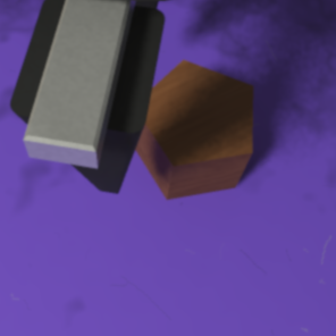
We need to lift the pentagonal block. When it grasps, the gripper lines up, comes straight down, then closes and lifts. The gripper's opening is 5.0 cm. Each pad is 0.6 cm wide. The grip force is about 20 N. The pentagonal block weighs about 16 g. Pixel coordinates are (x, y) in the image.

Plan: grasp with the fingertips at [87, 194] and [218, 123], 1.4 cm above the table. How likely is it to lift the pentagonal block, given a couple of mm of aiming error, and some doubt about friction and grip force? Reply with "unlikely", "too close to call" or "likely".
unlikely
